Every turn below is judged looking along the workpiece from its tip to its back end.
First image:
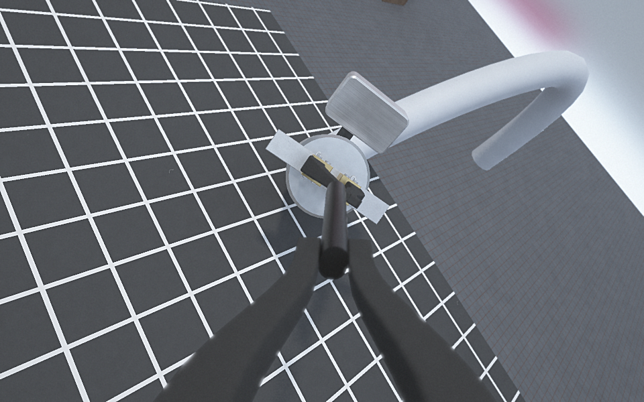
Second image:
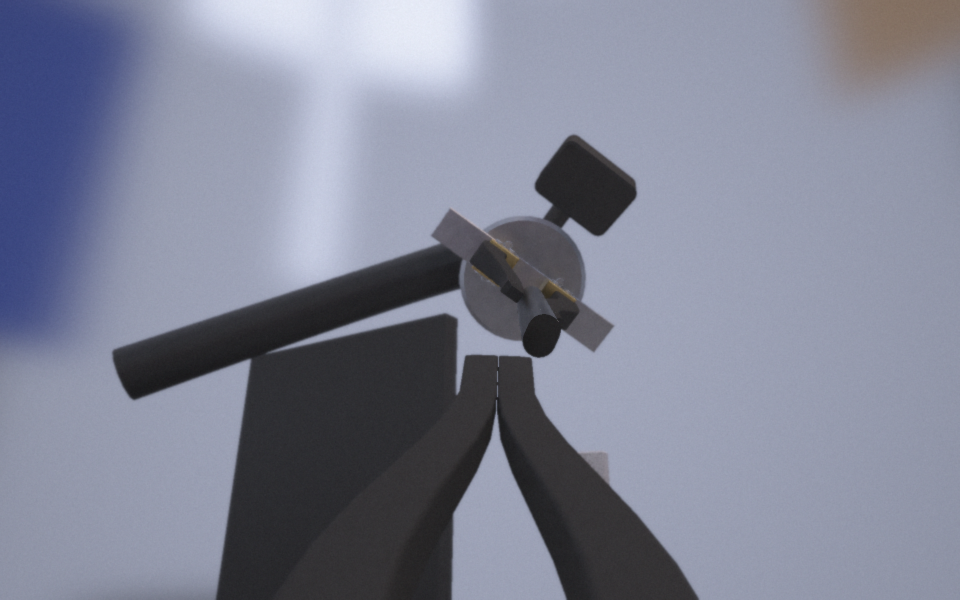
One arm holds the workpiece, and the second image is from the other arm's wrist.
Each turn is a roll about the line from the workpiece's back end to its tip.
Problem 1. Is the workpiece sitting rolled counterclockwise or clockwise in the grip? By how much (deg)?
Counterclockwise, 13°
